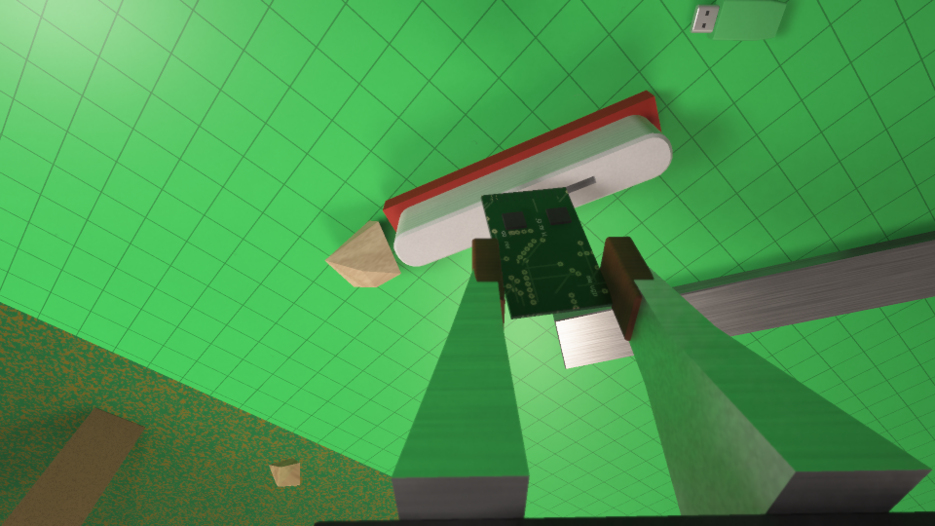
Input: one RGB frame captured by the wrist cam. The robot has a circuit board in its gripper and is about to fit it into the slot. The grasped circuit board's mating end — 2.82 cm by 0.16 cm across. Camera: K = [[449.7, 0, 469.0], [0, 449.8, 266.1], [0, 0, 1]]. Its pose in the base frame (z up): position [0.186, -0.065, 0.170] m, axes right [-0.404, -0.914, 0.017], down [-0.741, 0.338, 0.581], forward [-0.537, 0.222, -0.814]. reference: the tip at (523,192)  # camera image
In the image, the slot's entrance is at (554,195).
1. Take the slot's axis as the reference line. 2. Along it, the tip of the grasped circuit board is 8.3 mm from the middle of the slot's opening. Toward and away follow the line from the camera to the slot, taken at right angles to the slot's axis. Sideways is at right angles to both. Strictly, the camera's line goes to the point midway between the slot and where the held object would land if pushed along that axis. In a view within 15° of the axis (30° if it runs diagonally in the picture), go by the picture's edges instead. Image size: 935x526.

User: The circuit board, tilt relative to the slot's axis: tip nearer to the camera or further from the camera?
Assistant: Nearer
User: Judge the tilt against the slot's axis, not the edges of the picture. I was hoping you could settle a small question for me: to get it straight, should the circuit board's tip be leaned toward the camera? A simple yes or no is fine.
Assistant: No
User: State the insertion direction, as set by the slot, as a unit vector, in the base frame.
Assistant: [0.00, 0.00, -1.00]
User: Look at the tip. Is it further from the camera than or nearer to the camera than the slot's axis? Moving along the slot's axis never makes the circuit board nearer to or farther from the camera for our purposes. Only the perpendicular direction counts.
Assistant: Nearer
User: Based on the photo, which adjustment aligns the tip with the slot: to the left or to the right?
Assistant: Right
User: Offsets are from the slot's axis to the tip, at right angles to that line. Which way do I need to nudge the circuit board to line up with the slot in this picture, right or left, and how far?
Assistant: Right, 9.5 mm
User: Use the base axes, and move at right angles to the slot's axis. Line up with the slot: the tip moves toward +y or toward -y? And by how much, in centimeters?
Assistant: -y, 0.90 cm
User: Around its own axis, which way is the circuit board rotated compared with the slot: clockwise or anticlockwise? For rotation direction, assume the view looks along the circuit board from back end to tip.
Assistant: Clockwise
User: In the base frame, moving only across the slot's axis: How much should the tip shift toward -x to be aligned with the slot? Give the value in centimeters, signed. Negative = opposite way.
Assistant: 0.97
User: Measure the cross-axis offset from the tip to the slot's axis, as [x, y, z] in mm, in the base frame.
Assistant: [-9.7, -9.0, 0.0]
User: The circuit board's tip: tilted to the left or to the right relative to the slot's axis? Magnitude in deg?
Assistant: Left, 2 degrees
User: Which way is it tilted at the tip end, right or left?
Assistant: left
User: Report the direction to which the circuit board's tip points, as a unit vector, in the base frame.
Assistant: [0.33, 0.01, -0.94]
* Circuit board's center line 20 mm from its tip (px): (538,238)
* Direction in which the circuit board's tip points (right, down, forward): [-0.16, -0.79, 0.60]
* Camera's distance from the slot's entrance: 16.1 cm
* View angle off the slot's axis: 29 degrees
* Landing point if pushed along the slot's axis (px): (520,181)
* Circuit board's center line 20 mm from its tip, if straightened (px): (531,223)
